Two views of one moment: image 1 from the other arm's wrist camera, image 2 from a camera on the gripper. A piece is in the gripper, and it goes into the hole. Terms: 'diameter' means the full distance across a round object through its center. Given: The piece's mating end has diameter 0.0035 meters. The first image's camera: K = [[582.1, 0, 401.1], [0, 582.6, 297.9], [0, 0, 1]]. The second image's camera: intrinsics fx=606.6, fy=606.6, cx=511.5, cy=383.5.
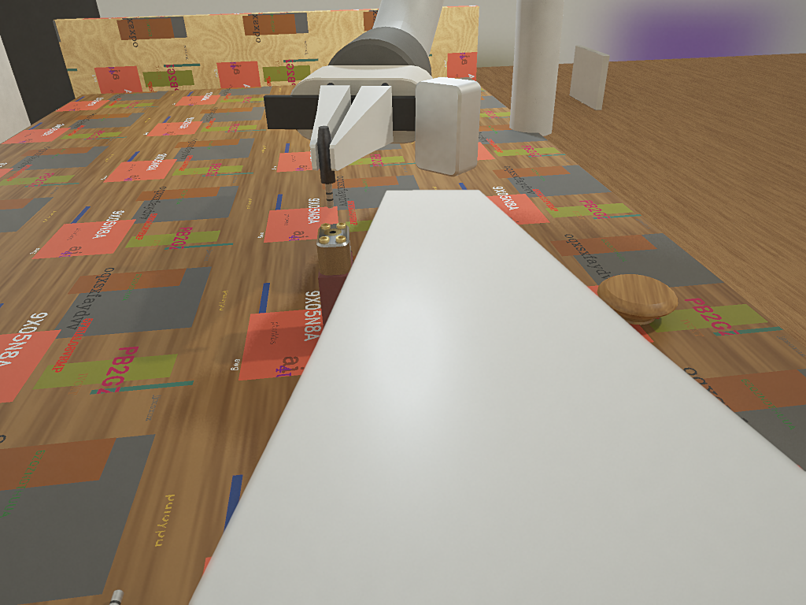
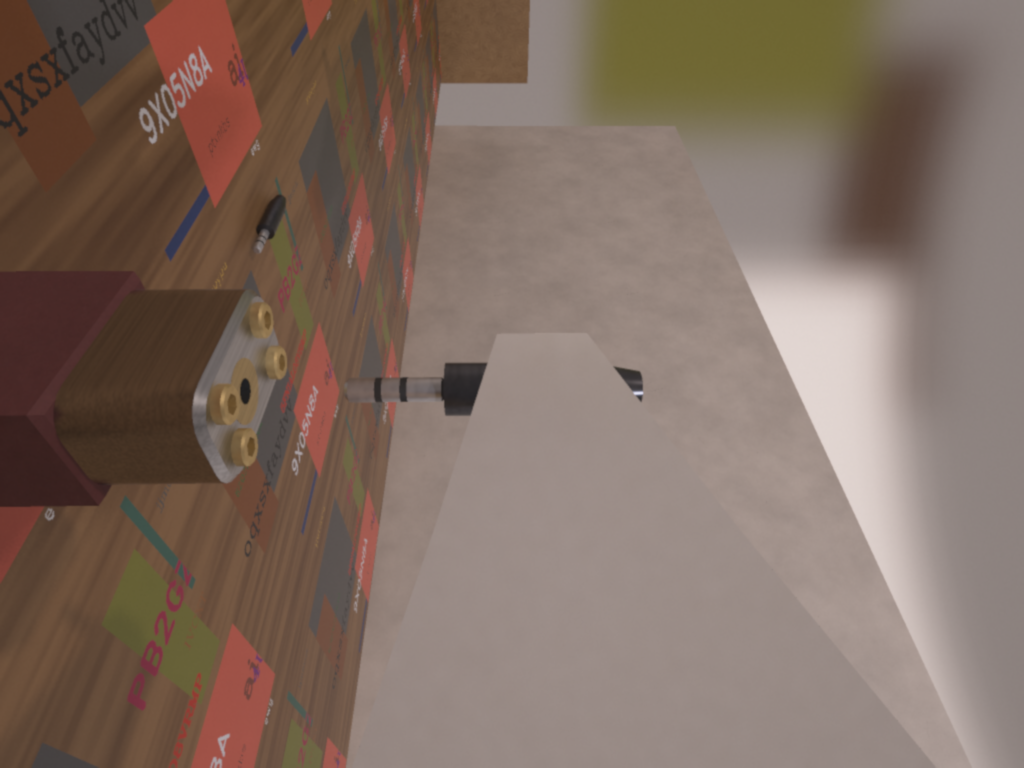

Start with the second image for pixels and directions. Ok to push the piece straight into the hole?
Yes. It's lined up and straight, so slide it straight in.
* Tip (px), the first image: (330, 207)
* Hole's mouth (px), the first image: (332, 232)
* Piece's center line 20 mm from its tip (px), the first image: (327, 170)
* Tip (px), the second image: (346, 390)
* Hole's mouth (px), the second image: (245, 391)
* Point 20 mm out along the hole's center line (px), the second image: (388, 390)
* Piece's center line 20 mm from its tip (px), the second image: (488, 389)
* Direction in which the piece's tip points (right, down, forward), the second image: [-1.00, 0.01, -0.02]
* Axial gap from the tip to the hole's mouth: 14.1 mm
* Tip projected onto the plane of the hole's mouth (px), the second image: (245, 391)
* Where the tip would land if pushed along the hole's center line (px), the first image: (332, 232)

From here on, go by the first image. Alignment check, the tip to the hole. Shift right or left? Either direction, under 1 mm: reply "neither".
neither

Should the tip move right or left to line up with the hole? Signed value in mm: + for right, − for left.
0.0
